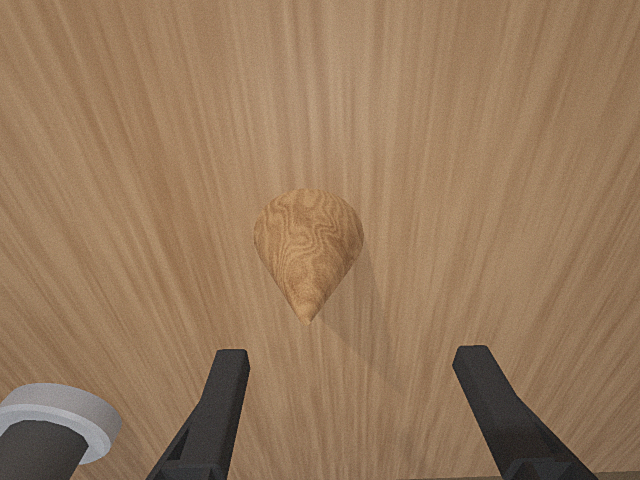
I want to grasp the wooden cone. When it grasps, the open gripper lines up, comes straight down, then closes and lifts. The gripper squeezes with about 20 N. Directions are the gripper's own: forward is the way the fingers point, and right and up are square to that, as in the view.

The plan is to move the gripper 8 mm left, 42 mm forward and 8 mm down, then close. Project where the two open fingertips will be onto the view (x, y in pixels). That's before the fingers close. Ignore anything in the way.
[250, 290] and [393, 288]

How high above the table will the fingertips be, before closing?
44 mm

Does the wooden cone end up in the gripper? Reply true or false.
true

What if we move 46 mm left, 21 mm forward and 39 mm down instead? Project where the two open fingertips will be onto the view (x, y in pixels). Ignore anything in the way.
[164, 377] and [310, 375]
